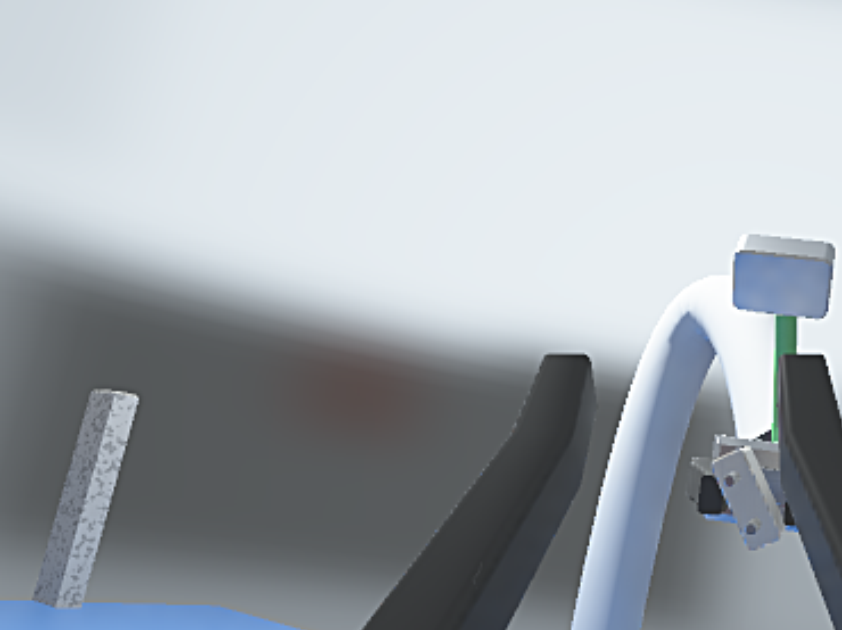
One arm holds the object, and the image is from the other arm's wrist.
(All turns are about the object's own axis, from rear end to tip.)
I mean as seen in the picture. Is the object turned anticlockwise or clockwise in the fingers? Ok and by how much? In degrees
Anticlockwise, 32°

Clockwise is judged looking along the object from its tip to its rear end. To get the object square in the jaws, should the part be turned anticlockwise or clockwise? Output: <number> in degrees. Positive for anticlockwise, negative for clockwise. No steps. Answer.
-32

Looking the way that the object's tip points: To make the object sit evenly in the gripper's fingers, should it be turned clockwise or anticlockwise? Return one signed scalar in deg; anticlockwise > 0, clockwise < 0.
32

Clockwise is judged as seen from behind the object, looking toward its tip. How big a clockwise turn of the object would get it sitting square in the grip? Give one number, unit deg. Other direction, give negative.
-32
